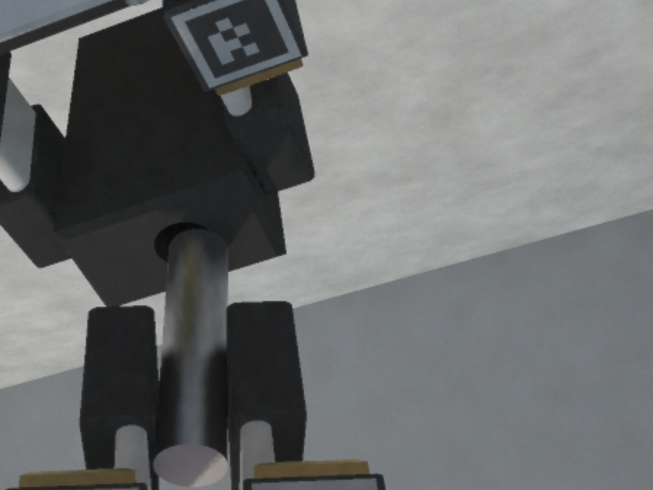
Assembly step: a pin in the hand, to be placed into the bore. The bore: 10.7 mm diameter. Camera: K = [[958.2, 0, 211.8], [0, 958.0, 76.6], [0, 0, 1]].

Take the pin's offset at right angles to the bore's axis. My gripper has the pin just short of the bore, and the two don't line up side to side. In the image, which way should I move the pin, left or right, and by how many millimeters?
Left, 2.3 mm
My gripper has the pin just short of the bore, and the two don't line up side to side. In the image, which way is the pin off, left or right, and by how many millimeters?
Right, 2.3 mm
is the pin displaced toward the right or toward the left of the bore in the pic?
toward the right
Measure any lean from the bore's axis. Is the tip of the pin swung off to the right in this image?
Yes.
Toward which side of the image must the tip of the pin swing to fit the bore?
Left
